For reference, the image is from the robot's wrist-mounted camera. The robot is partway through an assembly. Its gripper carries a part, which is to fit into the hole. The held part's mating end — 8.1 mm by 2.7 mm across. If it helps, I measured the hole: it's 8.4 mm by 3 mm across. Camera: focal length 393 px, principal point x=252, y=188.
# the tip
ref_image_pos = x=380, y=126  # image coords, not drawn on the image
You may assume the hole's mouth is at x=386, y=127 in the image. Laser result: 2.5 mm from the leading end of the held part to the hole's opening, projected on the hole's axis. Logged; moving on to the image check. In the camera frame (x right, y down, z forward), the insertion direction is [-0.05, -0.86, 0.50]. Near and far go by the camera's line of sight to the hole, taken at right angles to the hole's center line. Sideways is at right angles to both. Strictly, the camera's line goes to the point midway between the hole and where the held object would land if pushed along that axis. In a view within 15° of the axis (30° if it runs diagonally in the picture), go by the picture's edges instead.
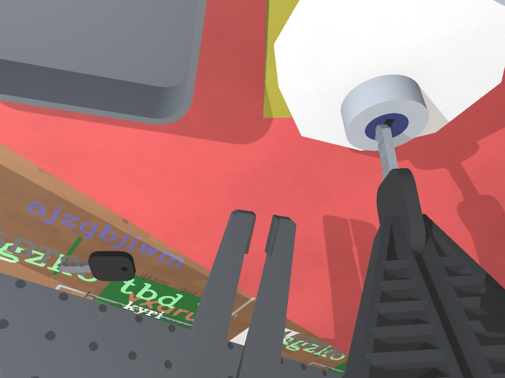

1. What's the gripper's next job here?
Swing the part's rear end 4° right and 8° towards the camera, pivoting on its tip. Twist it 3° clockwise, as seen from its rear end. Move the part 1.6 mm right and 4.9 mm away from the camera. Then push it straight in.
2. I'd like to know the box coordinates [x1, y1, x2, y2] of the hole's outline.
[378, 118, 395, 135]
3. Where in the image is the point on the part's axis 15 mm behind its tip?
x=389, y=168
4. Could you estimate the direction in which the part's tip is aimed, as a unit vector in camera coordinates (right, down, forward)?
[-0.05, -0.93, 0.36]
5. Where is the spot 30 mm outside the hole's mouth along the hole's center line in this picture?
x=408, y=207
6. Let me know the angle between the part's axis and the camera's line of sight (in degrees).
62
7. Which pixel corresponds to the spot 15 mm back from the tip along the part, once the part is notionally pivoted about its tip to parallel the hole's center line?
x=391, y=165
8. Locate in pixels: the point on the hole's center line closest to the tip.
x=388, y=133
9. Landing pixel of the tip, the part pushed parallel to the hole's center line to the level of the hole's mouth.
x=379, y=120
